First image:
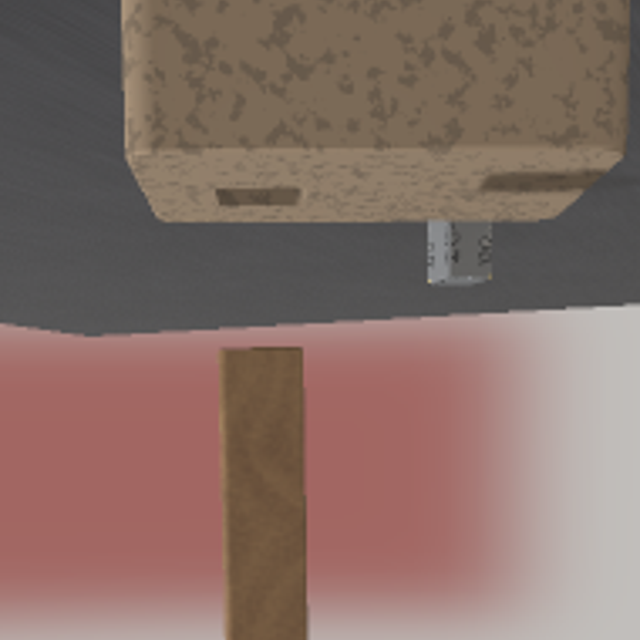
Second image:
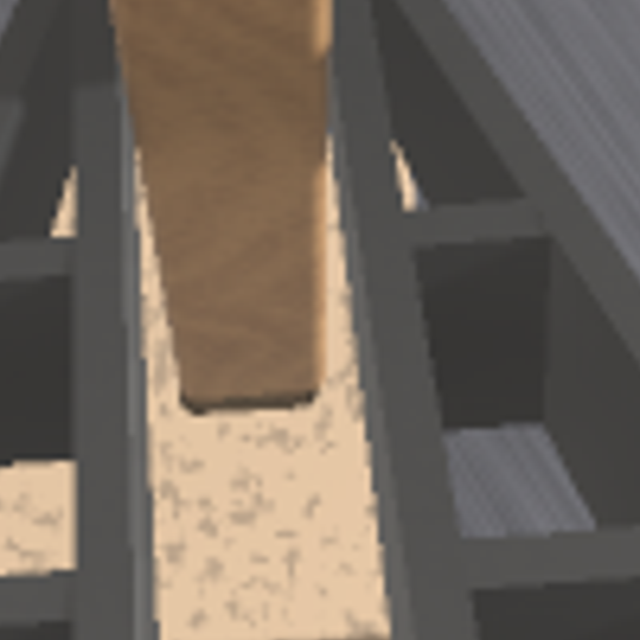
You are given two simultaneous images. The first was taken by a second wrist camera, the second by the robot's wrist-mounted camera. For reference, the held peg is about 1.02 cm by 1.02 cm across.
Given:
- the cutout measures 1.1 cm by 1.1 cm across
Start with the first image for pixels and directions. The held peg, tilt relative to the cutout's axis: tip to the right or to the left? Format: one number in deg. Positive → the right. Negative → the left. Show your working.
Tip at [261, 351]
30 mm back along its center line: [266, 595]
If it were straight, that would be at [264, 595]
The difference has a component of 1.2 px to the right
At about 7.98 px/mm, that's 1.2 / 7.98 = 0.2 mm
Its back end leans asin(0.2 / 30) = 0° that way
=> 0
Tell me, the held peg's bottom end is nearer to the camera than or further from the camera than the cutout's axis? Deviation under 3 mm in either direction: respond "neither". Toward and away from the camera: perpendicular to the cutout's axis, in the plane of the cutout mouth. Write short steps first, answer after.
The first image: tip at [261, 351], cutout at [261, 197]
The second image: tip at [247, 326], cutout at [244, 343]
Let g be the gap along the axis, d the offset away from the first image's camera, and s the offset to the right in the first image
s ≈ -0.3 mm
In the first image it looks 17.8 mm out along the axis: 0.98 g + 0.19 d = 17.8
In the second image it looks 1.1 mm out along the axis: 0.31 g + 0.95 d + 0.01 s = 1.1
Solving: g = 19.1 mm, d = -5.1 mm
=> nearer
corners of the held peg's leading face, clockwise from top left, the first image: [217, 348], [303, 346], [302, 354], [221, 355]
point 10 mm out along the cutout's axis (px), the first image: [262, 280]
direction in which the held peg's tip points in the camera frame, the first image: [-0.02, -0.99, -0.14]
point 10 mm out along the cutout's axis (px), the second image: [241, 301]
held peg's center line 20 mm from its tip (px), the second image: [239, 228]
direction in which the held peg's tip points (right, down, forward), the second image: [0.07, 0.43, 0.90]
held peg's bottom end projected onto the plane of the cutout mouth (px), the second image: [253, 404]
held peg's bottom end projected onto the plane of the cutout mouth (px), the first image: [258, 188]
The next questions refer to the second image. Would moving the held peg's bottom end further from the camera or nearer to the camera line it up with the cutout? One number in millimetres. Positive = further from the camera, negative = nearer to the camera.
4.9
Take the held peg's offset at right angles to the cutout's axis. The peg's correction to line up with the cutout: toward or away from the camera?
Away
